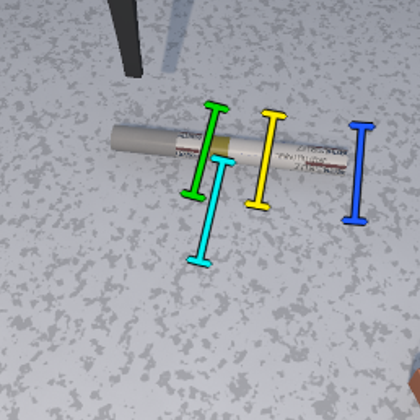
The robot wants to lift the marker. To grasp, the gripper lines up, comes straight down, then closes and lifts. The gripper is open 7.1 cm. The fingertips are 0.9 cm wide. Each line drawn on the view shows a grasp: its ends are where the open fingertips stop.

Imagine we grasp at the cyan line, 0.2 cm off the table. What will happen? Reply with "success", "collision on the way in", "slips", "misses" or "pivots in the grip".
collision on the way in
